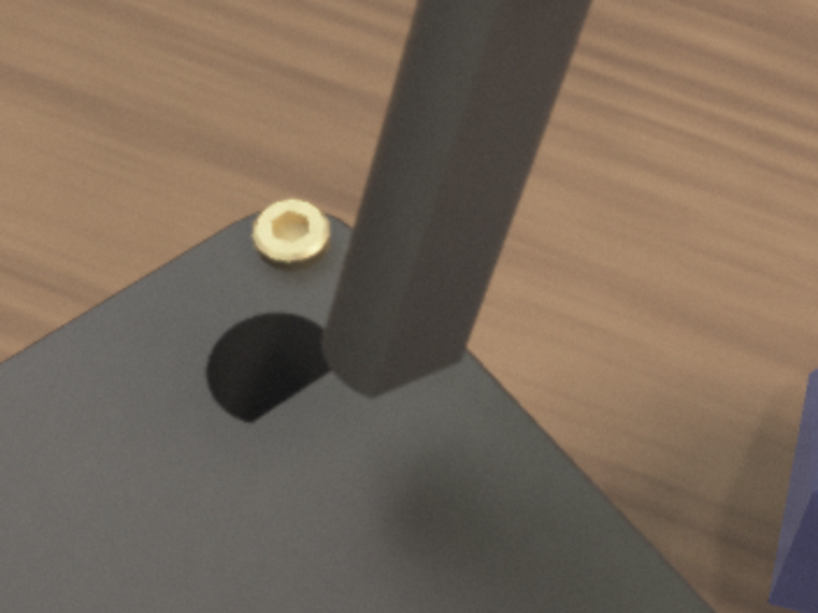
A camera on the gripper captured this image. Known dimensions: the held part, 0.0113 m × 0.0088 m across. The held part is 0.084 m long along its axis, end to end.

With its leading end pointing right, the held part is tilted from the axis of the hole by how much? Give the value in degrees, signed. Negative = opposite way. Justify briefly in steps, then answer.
Leading end at (392, 353)
30 mm back along its center line: (491, 46)
If it were straight, that would be at (367, 105)
The difference has a component of 136.7 px right
At about 15.15 px/mm, that's 136.7 / 15.15 = 9.0 mm
Its tail end leans asin(9.0 / 30) = 17° that way, so its leading end points left
Answer: -17
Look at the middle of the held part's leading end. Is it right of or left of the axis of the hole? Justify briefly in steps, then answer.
Leading end at (392, 353), hole at (273, 368)
Gap along the axis ≈ 13.5 mm
Pushed straight in, it lands at (400, 437)
Its miss has a component of 115.0 px right
Scale that way ≈ 11.66 px/mm
Offset = 115.0 / 11.66 = 9.9 mm
Answer: Right
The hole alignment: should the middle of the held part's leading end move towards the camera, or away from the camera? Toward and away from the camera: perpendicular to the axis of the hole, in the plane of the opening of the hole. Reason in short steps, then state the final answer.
Leading end at (392, 353), hole at (273, 368)
Gap along the axis ≈ 13.5 mm
Pushed straight in, it lands at (400, 437)
Its miss has a component of 88.3 px towards the camera
Scale that way ≈ 9.91 px/mm
Offset = 88.3 / 9.91 = 8.9 mm
Answer: Away
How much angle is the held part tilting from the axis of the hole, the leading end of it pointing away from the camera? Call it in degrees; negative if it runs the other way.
-10
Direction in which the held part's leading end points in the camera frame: [-0.29, 0.68, 0.67]
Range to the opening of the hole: 15.5 cm
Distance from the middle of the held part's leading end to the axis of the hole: 13.3 mm
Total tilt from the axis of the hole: 20 degrees
